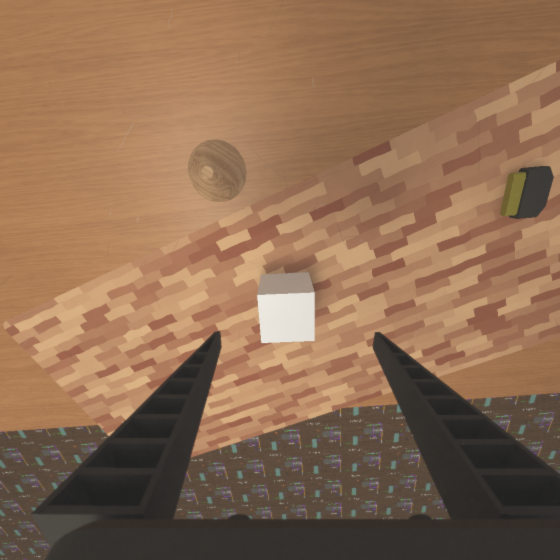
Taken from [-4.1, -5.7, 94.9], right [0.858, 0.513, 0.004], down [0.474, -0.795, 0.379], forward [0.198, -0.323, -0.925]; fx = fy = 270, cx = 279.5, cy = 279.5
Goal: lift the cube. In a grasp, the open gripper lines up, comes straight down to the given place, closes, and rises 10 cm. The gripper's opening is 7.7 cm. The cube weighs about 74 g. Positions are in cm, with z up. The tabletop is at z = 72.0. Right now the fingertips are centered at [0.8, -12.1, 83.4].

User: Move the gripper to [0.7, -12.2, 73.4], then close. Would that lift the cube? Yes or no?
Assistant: No
